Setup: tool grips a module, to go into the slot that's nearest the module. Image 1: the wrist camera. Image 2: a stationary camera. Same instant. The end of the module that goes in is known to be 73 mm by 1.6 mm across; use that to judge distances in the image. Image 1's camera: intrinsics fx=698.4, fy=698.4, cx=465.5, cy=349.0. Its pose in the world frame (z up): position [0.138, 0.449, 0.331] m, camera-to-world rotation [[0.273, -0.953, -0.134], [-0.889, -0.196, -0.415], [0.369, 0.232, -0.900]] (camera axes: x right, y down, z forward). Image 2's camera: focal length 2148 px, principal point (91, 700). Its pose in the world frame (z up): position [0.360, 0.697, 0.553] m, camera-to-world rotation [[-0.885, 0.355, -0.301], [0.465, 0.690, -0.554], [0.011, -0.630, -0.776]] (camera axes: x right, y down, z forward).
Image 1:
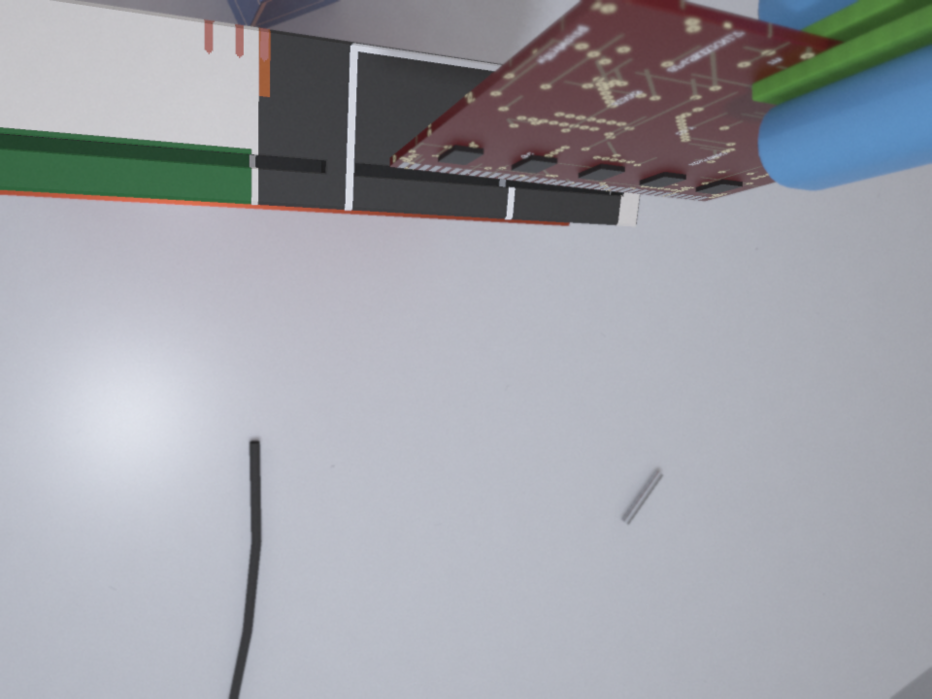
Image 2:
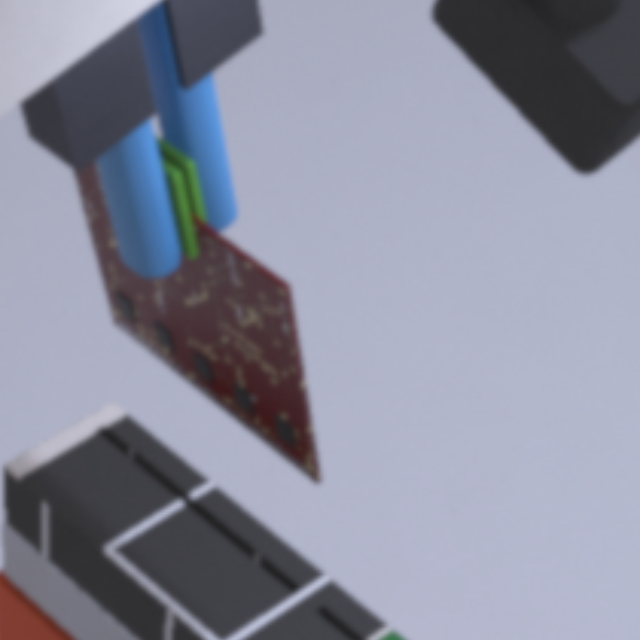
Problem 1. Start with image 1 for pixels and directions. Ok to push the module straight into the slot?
No. Swing the module's tail end 13.3° toward the bottom of the picture and 2.4° toward the viewer, pivoting on its leading end. Shift the module 4 mm away from the viewer. Then push it straight in.
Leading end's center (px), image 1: (563, 182)
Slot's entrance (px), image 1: (499, 180)
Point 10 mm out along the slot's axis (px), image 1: (517, 181)
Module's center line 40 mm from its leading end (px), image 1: (706, 123)
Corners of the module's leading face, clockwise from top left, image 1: (397, 158), (699, 193), (699, 201), (397, 167)
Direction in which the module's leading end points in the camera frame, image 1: [-0.40, 0.00, 0.91]
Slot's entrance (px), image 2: (196, 507)
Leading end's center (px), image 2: (214, 400)
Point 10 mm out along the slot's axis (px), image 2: (198, 478)
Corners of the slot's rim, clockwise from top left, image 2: (97, 431), (105, 426), (301, 587), (293, 593)
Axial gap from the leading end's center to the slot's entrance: 39 mm
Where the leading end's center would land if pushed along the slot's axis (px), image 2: (205, 514)
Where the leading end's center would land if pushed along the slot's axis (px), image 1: (487, 179)
